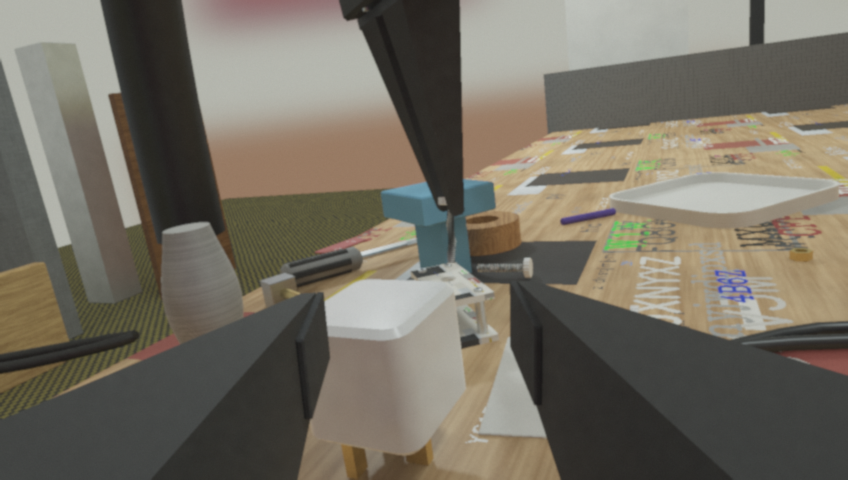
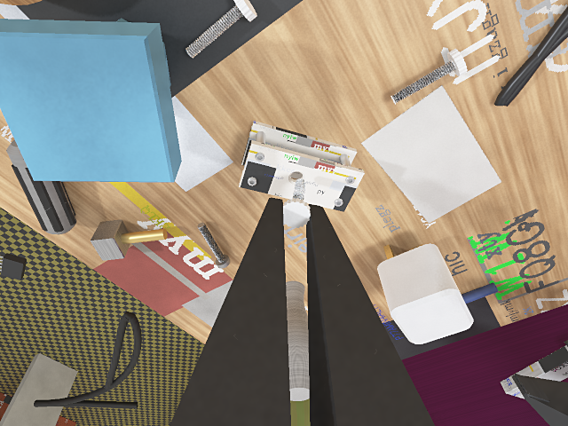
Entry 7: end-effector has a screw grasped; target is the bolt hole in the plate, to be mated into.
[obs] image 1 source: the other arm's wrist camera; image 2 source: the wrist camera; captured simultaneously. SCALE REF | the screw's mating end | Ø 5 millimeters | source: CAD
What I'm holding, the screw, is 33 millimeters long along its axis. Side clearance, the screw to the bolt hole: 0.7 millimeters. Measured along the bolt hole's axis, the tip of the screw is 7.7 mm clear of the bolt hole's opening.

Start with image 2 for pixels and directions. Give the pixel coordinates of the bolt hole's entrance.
(296, 178)
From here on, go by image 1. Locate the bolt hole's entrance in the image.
(448, 279)
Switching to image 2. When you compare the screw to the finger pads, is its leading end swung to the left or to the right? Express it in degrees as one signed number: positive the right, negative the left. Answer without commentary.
10.1
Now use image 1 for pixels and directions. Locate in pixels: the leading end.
(451, 263)
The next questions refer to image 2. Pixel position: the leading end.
(300, 182)
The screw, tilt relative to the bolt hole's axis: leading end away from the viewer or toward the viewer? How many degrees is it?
12.5° away
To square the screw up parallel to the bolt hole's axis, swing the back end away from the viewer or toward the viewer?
away
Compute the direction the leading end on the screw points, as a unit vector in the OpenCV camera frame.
[0.11, -0.46, 0.88]
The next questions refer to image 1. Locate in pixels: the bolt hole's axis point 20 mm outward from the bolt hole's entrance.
(443, 240)
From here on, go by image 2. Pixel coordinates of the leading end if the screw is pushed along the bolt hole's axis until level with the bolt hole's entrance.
(299, 173)
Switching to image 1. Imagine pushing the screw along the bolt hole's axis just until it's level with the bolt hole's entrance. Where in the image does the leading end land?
(453, 278)
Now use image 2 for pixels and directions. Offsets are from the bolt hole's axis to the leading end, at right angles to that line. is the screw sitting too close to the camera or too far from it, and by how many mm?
too close to the camera, 2.3 mm
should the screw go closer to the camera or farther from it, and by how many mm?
farther from the camera, 2.3 mm
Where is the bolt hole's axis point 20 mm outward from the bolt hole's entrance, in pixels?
(299, 202)
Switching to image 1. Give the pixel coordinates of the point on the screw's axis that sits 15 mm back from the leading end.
(451, 233)
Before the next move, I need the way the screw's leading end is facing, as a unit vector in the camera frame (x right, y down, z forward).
[0.03, 1.00, 0.03]
